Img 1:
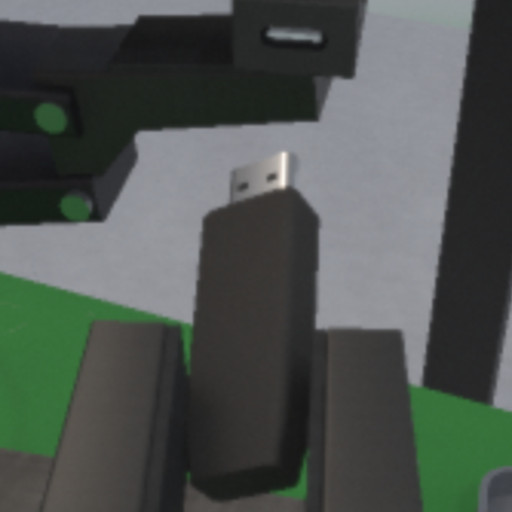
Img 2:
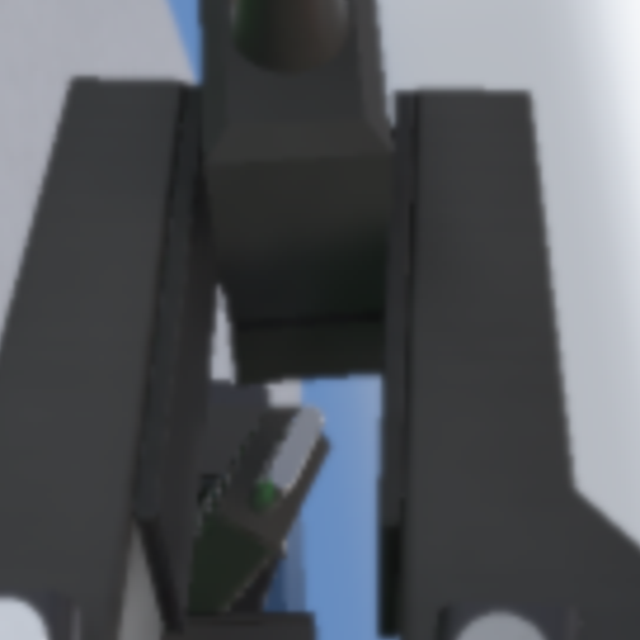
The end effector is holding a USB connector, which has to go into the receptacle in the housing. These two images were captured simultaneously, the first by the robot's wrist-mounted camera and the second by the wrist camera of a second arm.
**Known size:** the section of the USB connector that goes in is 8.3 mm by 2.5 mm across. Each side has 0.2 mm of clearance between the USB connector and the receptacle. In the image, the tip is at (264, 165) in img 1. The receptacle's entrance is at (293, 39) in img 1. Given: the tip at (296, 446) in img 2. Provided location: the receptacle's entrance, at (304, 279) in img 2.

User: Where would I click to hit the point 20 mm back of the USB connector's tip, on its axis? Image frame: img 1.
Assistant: (255, 314)
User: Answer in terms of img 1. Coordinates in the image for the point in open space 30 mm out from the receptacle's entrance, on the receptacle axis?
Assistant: (260, 165)
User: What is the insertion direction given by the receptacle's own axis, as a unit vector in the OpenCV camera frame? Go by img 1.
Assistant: [0.11, -0.70, 0.70]
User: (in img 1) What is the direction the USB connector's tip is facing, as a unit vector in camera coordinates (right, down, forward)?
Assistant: [0.03, -0.88, 0.47]
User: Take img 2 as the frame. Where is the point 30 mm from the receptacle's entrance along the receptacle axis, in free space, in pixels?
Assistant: (315, 458)
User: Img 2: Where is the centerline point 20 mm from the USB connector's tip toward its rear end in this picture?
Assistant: (240, 521)
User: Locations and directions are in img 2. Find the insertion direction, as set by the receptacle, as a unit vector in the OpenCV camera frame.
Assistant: [0.03, -0.52, -0.86]
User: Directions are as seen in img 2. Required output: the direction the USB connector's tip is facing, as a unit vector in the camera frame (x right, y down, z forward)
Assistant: [0.32, -0.44, -0.84]
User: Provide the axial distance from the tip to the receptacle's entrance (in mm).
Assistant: 27.8
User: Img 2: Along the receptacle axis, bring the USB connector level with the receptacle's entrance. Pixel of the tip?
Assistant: (283, 278)
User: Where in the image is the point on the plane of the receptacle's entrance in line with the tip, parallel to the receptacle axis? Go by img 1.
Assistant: (294, 49)
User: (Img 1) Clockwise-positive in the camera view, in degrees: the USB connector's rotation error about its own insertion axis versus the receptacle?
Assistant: -28°
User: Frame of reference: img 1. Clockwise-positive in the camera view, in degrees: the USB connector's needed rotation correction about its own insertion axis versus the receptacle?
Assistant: 28°
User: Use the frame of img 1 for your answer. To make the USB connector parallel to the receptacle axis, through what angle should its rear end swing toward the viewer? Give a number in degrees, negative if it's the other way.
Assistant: 15
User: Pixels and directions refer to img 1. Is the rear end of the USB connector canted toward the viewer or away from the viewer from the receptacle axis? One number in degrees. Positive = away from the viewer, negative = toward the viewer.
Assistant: 15
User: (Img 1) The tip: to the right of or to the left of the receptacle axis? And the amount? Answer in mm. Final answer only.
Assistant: 0.5 mm right
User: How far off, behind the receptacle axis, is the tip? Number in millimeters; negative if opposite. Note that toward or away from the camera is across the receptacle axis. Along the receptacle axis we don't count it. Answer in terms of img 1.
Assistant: 1.4
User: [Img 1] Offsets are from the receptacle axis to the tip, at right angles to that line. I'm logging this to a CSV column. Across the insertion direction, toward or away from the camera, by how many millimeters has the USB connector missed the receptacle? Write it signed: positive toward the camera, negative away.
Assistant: -1.4
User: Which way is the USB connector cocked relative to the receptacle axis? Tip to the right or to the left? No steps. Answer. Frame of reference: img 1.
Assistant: left
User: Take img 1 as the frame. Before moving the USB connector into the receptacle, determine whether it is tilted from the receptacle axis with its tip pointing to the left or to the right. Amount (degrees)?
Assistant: 8° left
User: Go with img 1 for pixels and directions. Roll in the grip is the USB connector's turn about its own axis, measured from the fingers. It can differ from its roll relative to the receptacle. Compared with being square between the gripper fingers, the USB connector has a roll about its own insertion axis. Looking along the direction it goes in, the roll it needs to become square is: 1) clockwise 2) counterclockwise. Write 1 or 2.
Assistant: 1
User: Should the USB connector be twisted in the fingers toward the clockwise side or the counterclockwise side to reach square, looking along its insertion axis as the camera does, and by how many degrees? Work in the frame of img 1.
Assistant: the clockwise side, 28 degrees
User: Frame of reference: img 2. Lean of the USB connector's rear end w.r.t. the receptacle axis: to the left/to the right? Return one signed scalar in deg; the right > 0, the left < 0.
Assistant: -17
